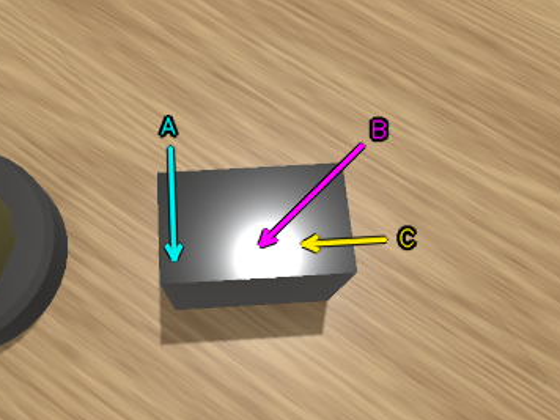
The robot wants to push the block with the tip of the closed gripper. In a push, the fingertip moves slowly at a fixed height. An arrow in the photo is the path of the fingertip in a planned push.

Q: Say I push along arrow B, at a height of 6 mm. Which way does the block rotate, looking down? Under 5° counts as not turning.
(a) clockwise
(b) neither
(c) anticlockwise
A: a
